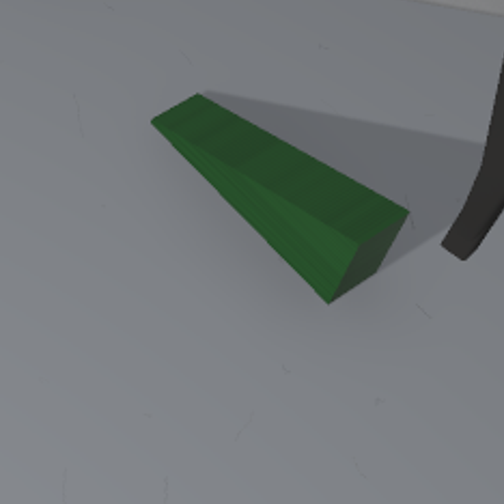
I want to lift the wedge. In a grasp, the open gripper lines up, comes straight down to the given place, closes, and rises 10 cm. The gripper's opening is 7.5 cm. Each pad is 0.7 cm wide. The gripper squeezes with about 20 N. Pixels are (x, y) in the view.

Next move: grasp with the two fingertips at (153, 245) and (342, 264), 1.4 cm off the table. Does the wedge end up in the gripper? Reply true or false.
false
